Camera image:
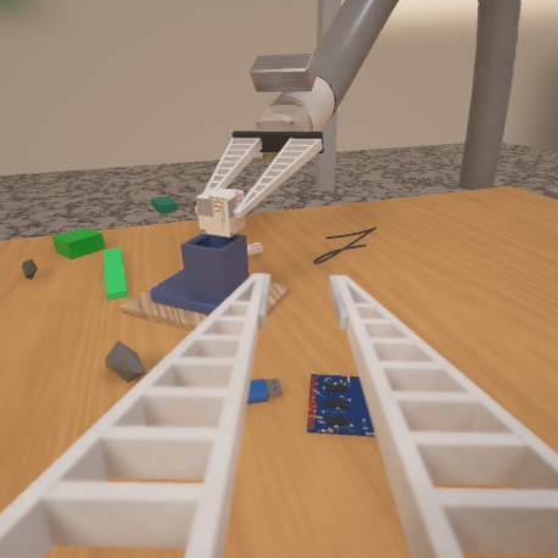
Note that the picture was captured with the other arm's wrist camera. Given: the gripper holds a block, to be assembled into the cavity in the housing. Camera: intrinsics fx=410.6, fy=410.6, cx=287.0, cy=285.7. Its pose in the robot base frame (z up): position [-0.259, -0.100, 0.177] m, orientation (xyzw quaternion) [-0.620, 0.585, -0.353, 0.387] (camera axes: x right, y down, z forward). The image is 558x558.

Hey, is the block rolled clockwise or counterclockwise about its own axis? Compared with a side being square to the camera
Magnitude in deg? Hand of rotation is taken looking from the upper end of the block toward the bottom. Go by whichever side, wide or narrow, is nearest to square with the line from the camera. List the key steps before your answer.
Across its bottom, its midline runs from (209, 227) to (237, 231)
Square to the camera, that would run from (207, 230) to (239, 228)
So it's rolled about 31° clockwise
Final answer: clockwise, 31 deg

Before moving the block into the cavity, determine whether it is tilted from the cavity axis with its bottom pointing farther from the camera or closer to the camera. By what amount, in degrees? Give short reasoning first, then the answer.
If it were straight, the block would be seen about 71° from end-on
It's seen about 68° from end-on
Its upper end leans 71 - 68 = 3° closer to the camera, so its bottom points farther from the camera
Final answer: farther, 3 deg

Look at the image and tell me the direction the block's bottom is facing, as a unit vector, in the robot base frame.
[0.05, 0.01, -1.00]

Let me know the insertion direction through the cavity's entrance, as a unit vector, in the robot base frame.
[0.00, 0.00, -1.00]

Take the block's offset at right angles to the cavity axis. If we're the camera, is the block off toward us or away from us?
toward us

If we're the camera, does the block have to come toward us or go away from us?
away from us

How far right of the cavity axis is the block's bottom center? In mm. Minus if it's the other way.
7.9

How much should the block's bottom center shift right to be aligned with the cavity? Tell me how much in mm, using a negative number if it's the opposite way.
-7.9
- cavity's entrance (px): (214, 239)
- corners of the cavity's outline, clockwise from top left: (190, 243), (209, 232), (237, 236), (219, 248)
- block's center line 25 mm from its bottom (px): (220, 197)
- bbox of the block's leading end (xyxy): [201, 222, 244, 237]
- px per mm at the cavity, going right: 1.3
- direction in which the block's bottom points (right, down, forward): [0.01, 0.87, 0.50]
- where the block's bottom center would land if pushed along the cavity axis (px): (224, 243)
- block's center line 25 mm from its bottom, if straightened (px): (220, 197)
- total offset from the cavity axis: 12.0 mm
